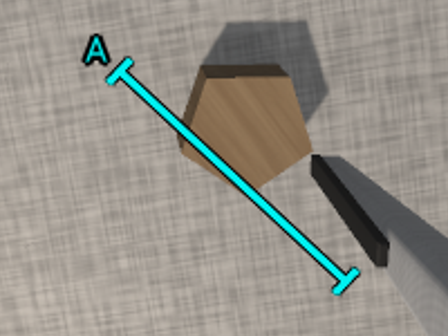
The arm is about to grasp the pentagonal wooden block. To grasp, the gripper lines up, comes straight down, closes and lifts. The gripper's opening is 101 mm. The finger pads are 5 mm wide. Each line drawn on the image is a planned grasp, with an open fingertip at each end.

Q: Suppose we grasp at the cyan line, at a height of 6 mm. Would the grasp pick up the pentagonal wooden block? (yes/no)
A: no
